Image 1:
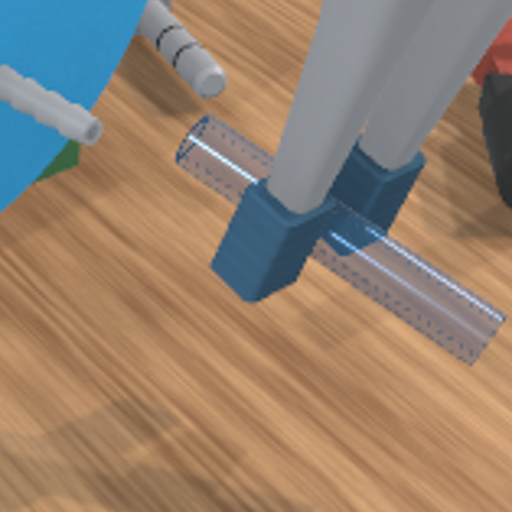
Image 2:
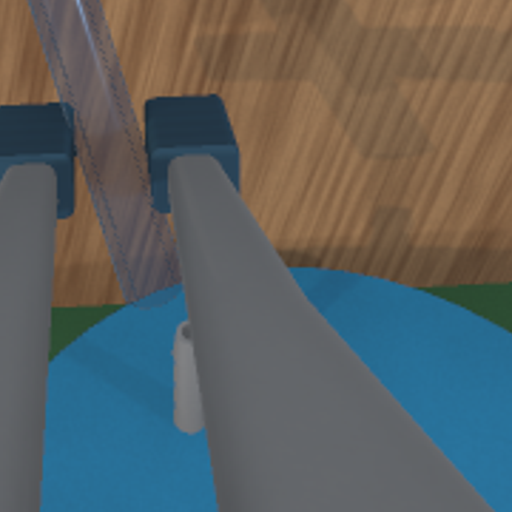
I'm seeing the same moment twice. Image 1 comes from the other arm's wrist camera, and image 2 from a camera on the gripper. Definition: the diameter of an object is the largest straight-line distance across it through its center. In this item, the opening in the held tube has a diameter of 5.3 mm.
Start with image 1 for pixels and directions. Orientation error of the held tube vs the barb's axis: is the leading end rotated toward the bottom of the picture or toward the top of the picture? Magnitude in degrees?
up, 6°

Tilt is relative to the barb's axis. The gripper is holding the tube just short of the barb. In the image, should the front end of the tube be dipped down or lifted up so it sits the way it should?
down

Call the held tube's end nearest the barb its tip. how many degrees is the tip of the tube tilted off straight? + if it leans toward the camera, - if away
+21°

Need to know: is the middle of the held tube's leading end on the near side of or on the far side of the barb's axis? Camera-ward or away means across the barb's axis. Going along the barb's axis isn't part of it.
far side

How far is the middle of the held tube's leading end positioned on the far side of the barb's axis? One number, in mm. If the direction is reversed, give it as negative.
2
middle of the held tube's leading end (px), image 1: [191, 138]
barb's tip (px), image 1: [93, 132]
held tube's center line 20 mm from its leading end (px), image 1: [314, 221]
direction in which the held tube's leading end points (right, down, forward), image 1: [-0.79, -0.57, 0.24]
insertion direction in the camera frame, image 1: [-0.69, -0.43, 0.59]
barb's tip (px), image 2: [190, 332]
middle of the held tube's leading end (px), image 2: [155, 288]
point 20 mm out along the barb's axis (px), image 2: [190, 227]
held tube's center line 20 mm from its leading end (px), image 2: [110, 148]
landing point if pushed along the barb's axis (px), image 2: [156, 357]
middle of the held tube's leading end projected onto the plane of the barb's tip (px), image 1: [120, 99]

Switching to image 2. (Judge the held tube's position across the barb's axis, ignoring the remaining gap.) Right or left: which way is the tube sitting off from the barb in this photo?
left
